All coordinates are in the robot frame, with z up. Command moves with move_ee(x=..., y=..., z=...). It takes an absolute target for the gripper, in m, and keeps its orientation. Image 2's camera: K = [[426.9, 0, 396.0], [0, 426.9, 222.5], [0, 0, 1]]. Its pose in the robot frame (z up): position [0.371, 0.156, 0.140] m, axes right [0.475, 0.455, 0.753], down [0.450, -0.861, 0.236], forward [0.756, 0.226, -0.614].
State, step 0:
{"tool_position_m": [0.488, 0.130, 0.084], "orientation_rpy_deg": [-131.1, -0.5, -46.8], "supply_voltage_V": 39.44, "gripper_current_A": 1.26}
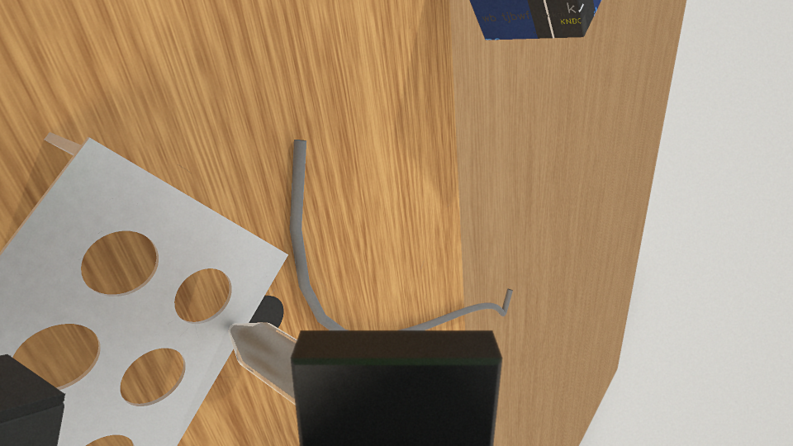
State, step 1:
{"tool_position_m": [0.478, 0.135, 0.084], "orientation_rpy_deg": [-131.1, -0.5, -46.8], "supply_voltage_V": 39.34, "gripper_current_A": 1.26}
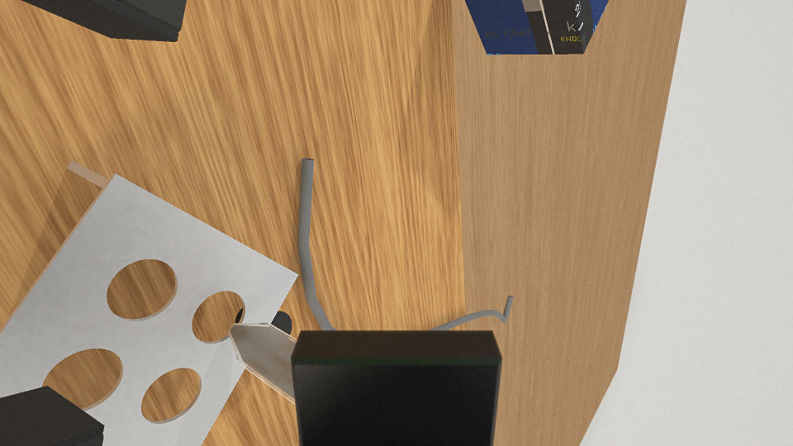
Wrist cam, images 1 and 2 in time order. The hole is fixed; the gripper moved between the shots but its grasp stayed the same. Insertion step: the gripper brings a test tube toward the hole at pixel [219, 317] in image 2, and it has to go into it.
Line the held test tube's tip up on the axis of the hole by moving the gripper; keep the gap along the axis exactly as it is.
move_ee(x=0.472, y=0.137, z=0.084)
